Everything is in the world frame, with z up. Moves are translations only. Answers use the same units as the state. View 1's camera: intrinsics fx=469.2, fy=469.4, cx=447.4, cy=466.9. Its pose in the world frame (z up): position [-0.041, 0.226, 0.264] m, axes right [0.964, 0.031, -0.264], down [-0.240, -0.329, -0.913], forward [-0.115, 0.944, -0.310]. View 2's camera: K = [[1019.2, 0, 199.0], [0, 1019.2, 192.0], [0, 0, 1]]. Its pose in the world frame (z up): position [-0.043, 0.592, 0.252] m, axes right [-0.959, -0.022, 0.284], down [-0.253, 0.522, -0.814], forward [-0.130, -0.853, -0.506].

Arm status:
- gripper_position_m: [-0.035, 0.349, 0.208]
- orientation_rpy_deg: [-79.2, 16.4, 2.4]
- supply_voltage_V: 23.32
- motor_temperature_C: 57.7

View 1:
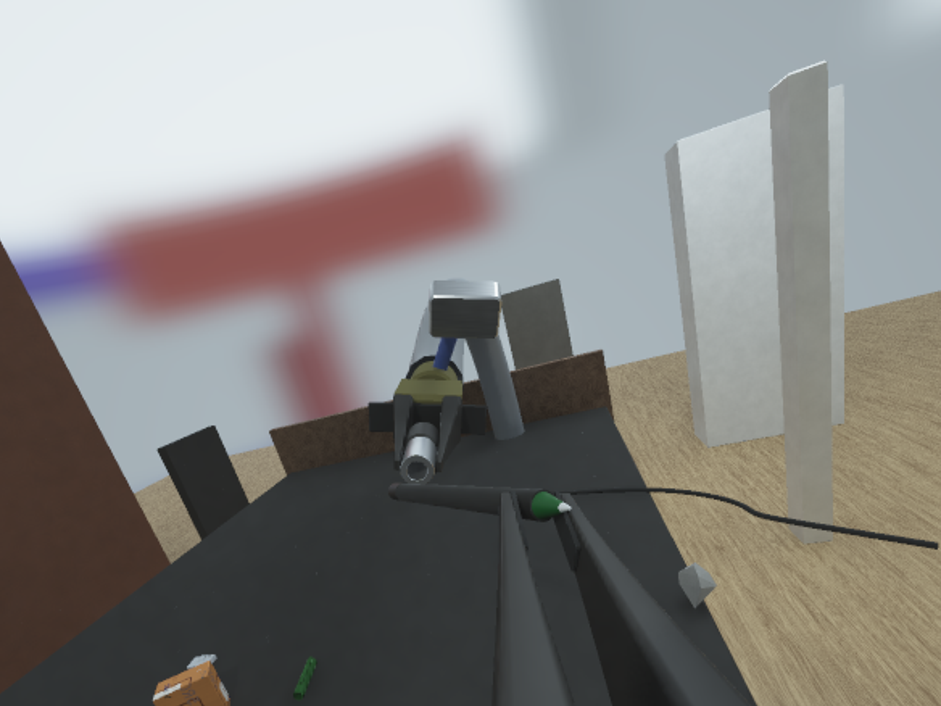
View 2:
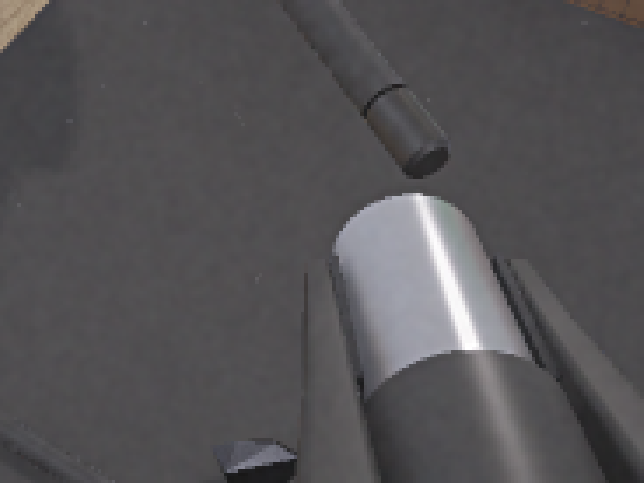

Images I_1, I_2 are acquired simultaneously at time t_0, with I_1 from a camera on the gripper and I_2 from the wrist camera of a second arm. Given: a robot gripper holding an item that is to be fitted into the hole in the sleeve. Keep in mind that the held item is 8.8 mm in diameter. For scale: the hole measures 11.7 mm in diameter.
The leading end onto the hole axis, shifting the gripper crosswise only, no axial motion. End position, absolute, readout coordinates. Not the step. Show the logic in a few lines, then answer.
Now at [-0.035, 0.349, 0.208]
Move by [0.009, 0.000, -0.003]
x: -0.035 + 0.009 = -0.026
y: 0.349 + 0.000 = 0.349
z: 0.208 - 0.003 = 0.205
Answer: [-0.026, 0.349, 0.205]
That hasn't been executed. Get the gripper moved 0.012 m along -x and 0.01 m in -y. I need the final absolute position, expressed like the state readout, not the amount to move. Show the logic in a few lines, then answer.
Now at [-0.035, 0.349, 0.208]
Move by [-0.012, -0.010, 0.000]
x: -0.035 - 0.012 = -0.047
y: 0.349 - 0.010 = 0.339
z: 0.208 + 0.000 = 0.208
Answer: [-0.047, 0.339, 0.208]
